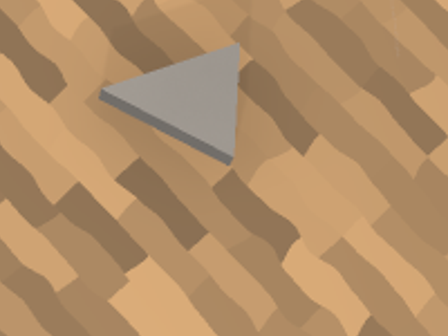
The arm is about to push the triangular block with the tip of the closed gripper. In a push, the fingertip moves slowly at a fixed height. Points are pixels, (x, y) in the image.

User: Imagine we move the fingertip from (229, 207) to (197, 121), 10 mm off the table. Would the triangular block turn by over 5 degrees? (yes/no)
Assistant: yes
